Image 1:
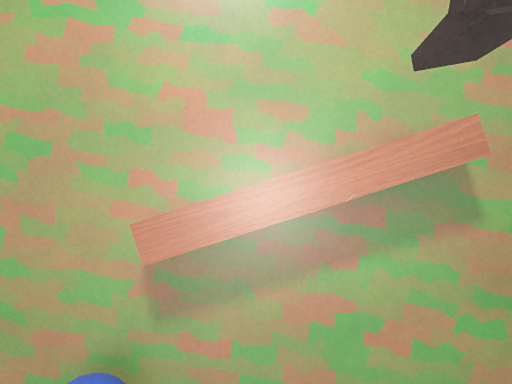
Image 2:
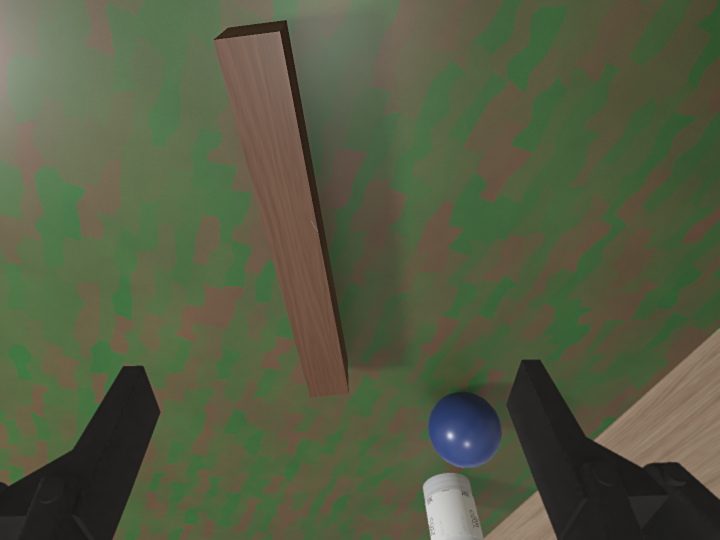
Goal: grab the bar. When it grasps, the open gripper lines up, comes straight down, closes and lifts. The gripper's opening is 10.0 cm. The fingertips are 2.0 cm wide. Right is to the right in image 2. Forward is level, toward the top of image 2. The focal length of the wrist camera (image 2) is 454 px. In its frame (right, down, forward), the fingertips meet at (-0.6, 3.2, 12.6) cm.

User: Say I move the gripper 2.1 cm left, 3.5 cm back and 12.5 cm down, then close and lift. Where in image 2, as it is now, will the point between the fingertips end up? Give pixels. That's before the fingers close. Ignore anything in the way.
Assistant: (299, 246)

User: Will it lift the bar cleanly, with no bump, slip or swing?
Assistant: Yes.

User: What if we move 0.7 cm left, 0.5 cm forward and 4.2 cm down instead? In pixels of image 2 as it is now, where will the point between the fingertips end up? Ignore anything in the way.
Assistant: (315, 281)

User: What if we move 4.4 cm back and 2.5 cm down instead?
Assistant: (340, 411)

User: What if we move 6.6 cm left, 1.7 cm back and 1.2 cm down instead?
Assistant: (127, 399)

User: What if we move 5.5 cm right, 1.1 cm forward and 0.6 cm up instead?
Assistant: (548, 370)

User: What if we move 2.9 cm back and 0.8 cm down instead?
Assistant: (339, 425)

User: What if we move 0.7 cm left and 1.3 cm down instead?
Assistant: (311, 353)

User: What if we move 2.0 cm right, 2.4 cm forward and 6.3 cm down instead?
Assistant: (390, 201)
